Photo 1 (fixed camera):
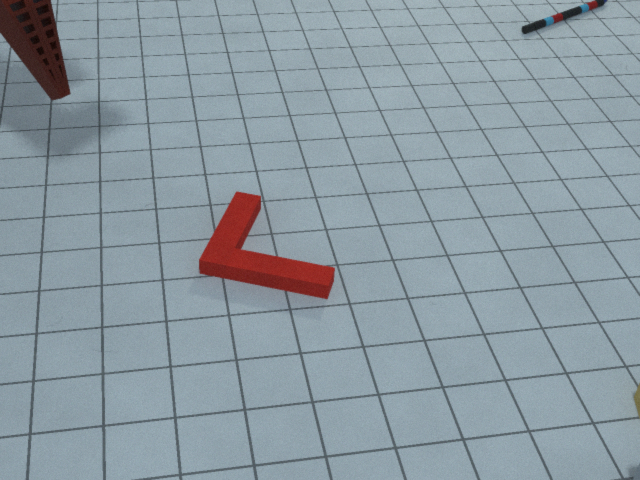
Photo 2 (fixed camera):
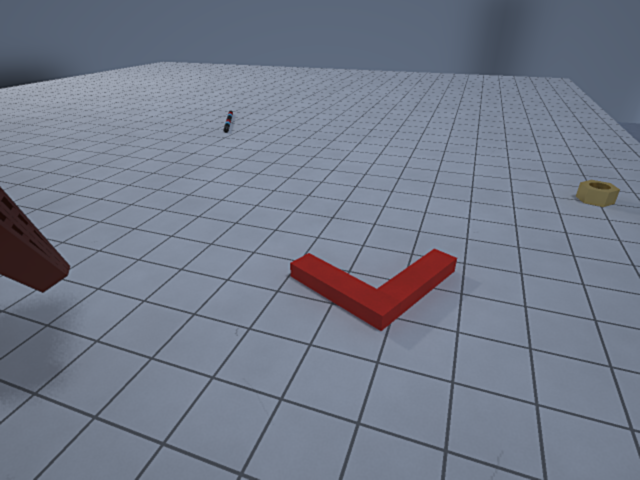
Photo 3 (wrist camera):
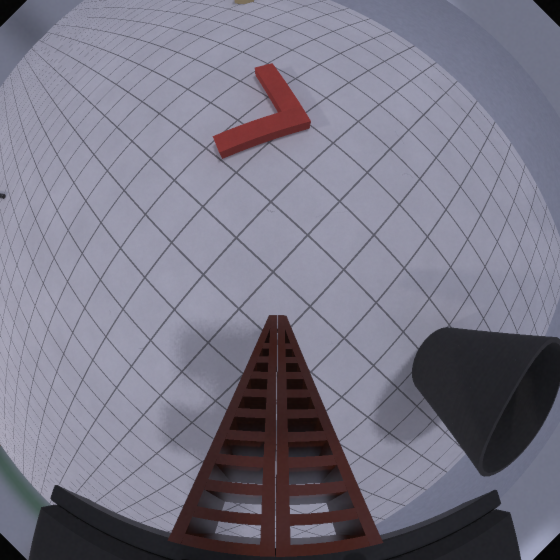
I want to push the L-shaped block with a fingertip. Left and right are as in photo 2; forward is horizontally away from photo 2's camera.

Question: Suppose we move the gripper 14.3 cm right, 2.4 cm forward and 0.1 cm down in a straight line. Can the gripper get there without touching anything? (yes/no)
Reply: yes
